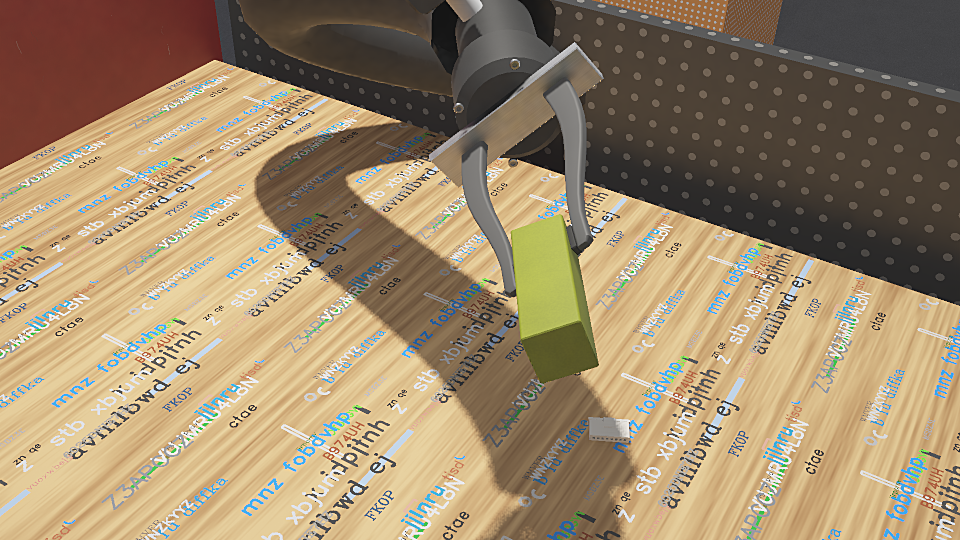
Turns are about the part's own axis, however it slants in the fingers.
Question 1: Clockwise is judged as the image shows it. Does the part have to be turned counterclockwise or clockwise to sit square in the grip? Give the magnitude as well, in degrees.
Counterclockwise, 19°
